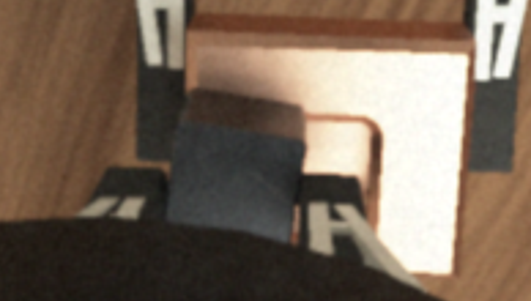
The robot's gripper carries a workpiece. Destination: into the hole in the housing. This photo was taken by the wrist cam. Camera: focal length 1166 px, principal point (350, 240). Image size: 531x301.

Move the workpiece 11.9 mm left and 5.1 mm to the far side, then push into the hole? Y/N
No. That move goes the wrong way. Turn the workpiece 8 degrees counterclockwise, as seen from its rear end. Shift the workpiece 11.9 mm right and 5.1 mm to the far side. Then push it straight in.

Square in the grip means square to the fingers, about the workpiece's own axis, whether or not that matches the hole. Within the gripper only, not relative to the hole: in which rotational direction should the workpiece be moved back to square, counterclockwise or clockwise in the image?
Counterclockwise

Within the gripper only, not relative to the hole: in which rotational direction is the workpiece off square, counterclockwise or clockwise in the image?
Clockwise

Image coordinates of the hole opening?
(307, 185)

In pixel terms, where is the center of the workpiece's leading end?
(239, 152)

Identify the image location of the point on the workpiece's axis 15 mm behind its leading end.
(235, 178)

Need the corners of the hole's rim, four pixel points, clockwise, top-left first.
(245, 122), (373, 126), (367, 246), (244, 242)

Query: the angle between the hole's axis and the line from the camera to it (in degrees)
17

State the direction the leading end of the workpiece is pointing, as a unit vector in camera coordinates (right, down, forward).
[-0.05, -0.35, 0.94]

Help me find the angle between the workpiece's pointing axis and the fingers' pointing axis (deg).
1

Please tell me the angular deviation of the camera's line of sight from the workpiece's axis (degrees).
16

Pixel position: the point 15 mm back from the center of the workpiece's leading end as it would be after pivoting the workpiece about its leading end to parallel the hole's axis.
(234, 177)

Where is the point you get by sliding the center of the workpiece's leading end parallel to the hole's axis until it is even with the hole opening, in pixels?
(239, 151)
